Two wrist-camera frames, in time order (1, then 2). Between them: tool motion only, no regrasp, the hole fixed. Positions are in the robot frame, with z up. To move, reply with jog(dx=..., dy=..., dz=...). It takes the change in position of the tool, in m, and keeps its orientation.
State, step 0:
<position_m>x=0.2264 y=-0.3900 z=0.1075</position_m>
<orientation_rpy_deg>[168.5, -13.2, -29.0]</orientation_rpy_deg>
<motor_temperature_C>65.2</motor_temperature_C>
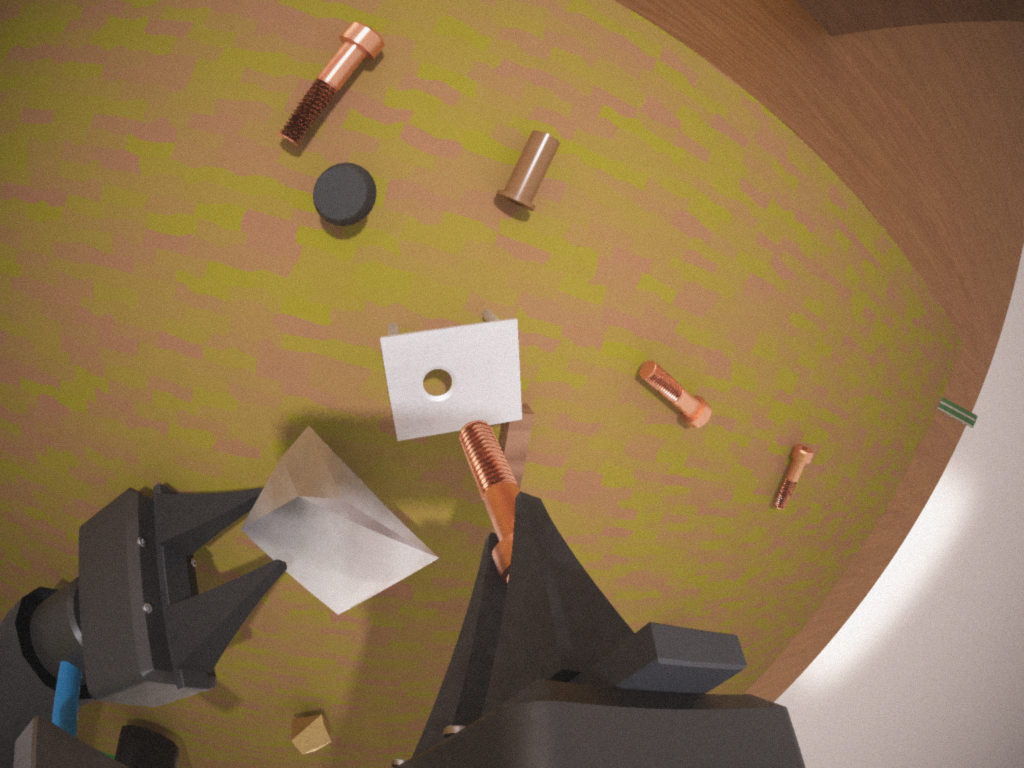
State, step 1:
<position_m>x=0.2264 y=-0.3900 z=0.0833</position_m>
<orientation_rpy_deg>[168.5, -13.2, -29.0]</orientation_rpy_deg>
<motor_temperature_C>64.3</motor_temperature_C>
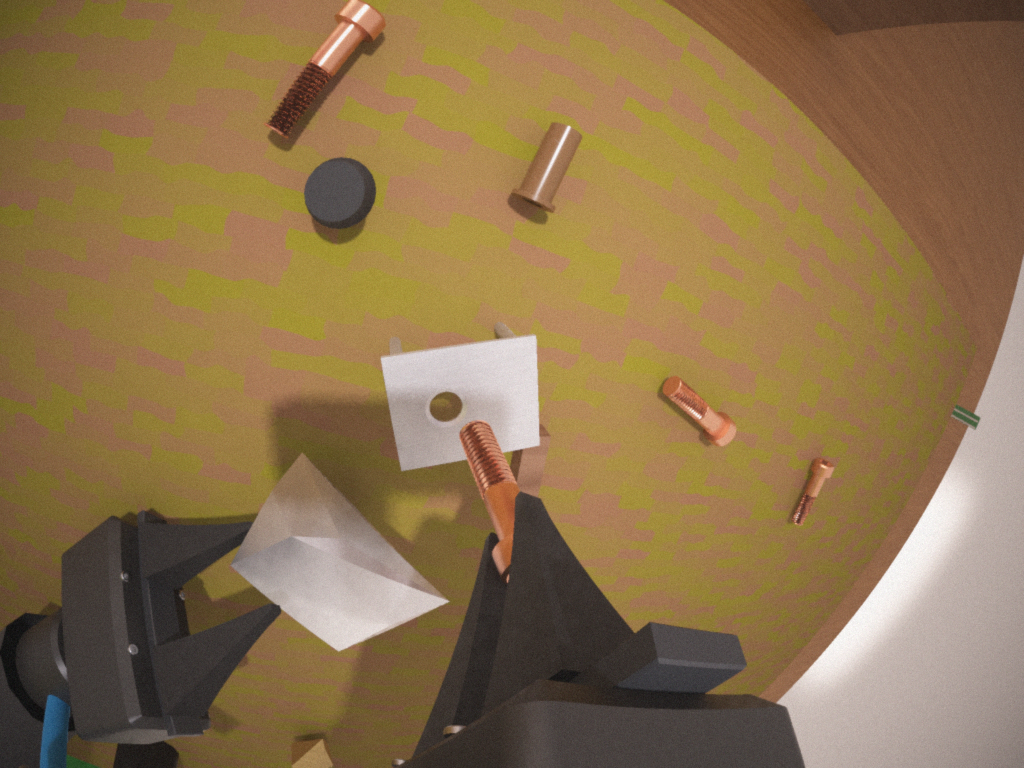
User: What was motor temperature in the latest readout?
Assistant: 64.3 C

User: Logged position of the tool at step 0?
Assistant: x=0.2264 y=-0.3900 z=0.1075

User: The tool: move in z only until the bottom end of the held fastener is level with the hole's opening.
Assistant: jog(dx=0.0000, dy=0.0000, dz=-0.0132)
